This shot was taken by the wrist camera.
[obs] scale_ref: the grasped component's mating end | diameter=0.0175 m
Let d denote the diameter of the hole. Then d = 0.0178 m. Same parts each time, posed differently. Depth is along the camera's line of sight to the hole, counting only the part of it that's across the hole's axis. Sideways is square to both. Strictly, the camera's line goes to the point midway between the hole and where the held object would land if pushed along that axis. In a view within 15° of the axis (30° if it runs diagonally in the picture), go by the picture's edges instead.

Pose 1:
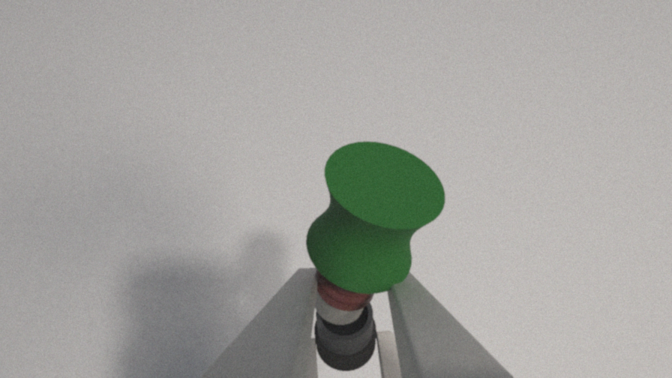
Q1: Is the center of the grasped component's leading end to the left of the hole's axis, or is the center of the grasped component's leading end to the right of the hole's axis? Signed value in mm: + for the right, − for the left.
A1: -2.2
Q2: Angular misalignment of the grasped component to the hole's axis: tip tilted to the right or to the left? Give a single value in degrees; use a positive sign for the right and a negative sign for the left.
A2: -14.4
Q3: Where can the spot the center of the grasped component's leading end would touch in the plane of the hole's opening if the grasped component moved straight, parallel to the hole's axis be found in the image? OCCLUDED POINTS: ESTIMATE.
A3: (338, 320)

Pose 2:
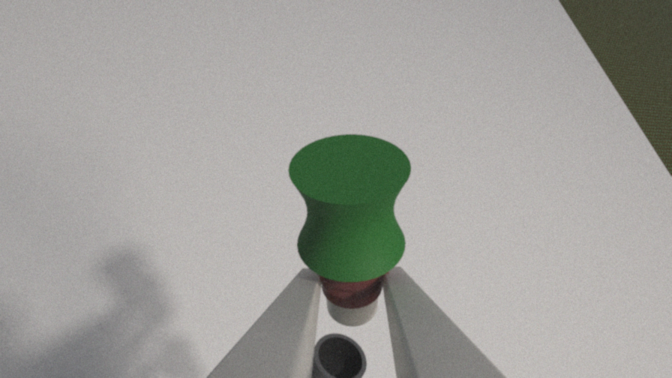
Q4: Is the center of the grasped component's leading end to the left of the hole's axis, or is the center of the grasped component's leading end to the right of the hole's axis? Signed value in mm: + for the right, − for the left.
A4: -5.3
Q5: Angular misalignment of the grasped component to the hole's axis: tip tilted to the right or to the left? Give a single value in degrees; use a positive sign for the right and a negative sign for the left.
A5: 18.4
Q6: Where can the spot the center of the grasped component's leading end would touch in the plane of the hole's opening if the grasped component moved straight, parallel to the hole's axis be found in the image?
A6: (326, 353)

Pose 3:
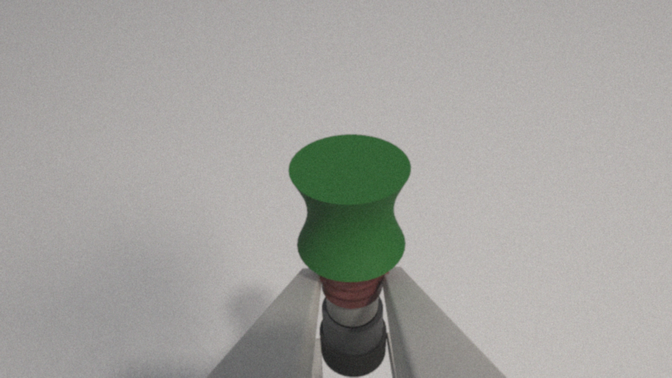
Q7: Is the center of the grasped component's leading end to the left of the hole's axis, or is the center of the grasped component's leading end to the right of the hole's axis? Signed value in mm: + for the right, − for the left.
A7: 0.0
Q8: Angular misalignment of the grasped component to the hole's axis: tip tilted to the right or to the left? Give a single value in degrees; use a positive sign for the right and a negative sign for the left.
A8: -0.1
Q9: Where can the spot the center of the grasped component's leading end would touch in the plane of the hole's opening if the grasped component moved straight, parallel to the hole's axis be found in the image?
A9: (352, 306)

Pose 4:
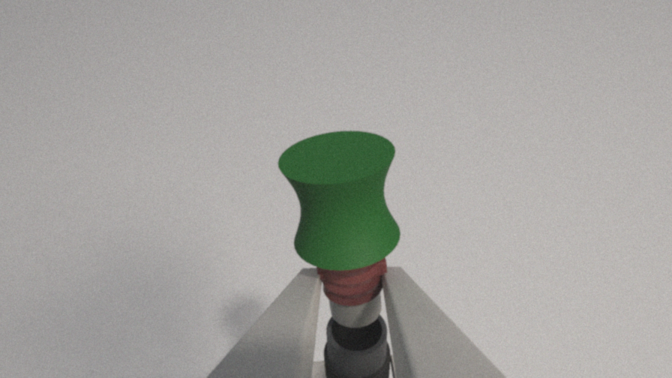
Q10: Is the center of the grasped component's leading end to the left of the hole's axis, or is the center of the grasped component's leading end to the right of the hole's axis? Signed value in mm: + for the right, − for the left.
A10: 0.0
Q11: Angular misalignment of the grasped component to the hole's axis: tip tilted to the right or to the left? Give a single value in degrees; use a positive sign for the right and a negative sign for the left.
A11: 4.9
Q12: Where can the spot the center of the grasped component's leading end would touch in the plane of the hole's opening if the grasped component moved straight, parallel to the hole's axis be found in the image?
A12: (356, 325)

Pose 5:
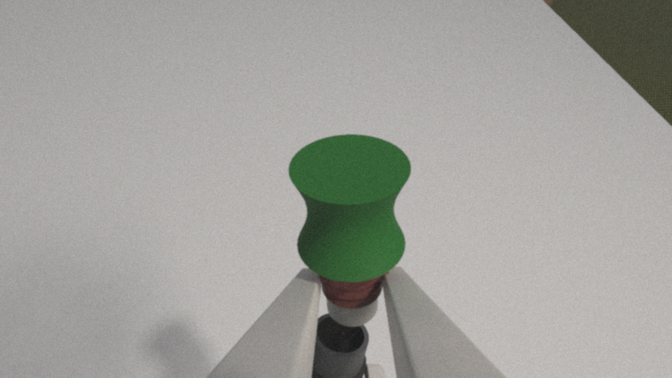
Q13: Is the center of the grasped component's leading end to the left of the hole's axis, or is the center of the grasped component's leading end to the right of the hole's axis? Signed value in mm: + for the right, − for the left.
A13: 1.8
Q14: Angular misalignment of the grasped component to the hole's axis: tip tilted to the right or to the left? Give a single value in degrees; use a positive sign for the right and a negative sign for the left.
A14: 9.7
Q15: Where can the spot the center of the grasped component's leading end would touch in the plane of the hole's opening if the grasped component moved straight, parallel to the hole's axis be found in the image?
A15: (344, 339)

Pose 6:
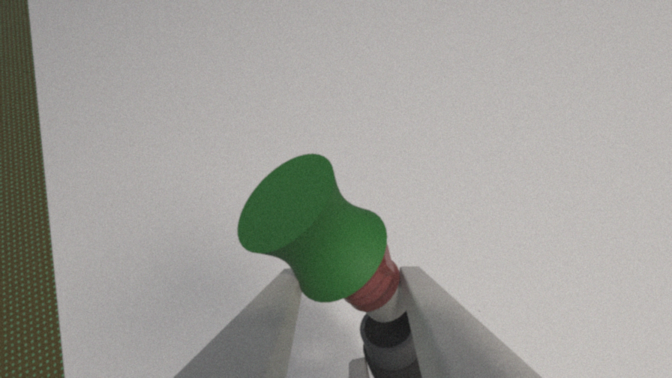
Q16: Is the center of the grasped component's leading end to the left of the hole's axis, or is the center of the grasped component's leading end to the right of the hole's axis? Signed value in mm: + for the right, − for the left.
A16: 3.4
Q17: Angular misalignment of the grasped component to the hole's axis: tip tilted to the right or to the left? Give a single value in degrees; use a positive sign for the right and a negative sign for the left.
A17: 19.7
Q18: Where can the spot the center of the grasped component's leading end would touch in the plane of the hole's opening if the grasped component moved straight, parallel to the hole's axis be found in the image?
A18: (397, 326)

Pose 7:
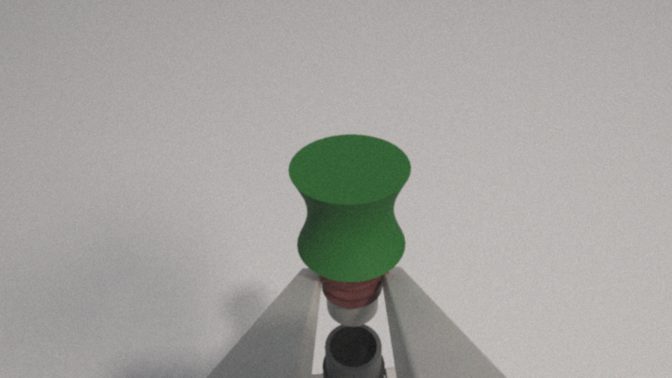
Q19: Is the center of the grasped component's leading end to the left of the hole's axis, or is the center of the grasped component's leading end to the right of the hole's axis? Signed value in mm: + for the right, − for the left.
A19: 0.0
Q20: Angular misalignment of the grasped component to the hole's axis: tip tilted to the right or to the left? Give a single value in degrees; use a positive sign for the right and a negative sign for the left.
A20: 0.0
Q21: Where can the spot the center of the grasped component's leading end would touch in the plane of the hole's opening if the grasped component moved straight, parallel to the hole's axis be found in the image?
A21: (353, 345)

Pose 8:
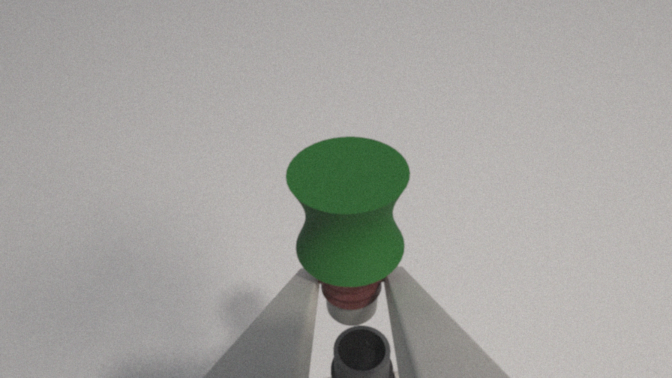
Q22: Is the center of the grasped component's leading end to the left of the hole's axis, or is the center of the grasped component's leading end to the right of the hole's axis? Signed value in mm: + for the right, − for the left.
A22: -3.4
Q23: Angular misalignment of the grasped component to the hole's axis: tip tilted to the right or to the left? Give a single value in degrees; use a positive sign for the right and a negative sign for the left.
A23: 0.3
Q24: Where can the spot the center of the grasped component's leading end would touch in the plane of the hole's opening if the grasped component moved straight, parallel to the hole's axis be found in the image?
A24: (352, 344)
